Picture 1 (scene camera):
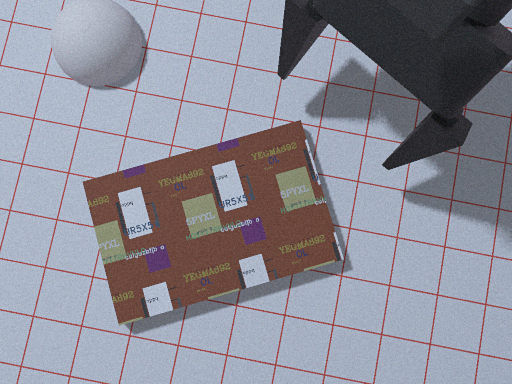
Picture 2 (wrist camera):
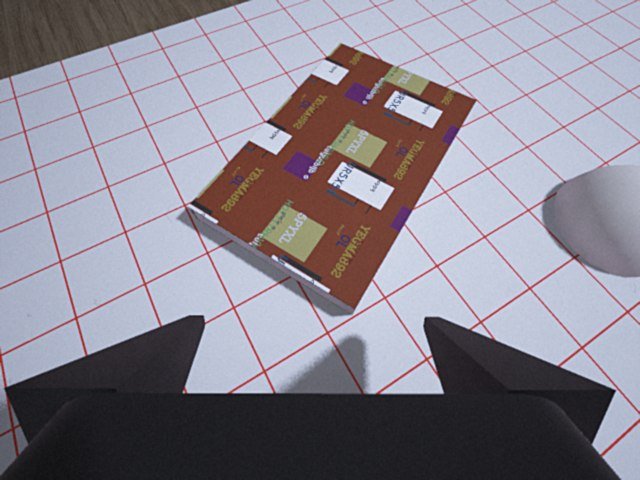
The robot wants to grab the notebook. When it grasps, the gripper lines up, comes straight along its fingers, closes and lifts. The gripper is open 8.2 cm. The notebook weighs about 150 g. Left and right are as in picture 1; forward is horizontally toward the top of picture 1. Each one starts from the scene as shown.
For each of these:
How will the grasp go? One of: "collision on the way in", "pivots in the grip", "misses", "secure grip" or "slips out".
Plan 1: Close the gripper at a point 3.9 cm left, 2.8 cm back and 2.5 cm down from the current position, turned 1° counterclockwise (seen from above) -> collision on the way in
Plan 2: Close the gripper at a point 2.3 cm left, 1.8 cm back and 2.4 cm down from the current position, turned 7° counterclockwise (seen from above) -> slips out
